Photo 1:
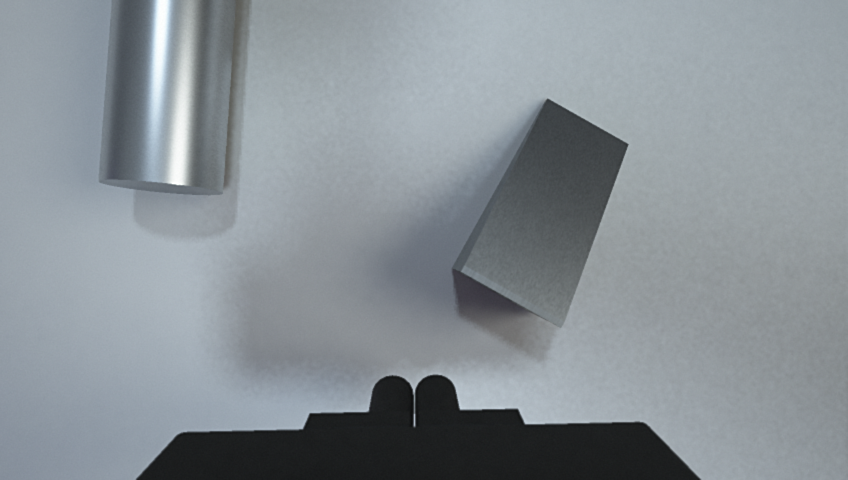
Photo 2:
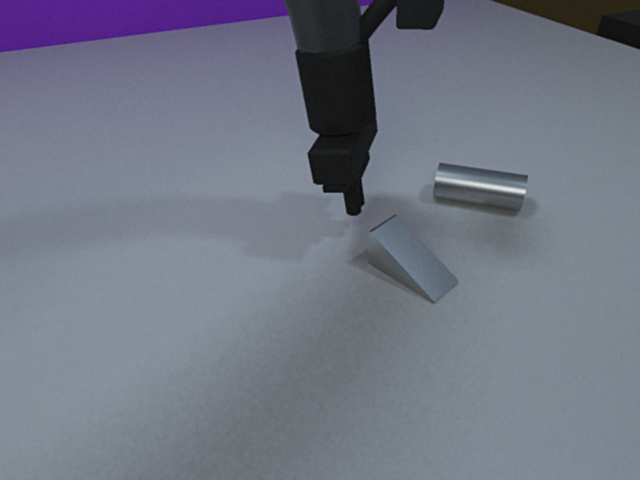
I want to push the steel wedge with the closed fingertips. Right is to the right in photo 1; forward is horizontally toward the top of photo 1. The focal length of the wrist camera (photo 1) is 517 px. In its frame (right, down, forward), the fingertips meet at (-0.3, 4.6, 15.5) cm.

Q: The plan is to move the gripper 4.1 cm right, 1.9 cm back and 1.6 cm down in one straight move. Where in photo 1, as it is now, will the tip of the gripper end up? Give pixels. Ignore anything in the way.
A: (538, 439)

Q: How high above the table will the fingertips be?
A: 0.8 cm

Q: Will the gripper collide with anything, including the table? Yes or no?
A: No

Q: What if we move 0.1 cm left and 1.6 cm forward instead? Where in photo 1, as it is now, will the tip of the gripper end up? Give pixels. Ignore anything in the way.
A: (410, 342)

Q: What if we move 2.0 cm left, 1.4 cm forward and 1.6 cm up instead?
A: (340, 357)

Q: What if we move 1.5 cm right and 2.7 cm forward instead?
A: (462, 305)

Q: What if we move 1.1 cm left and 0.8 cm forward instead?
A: (377, 369)
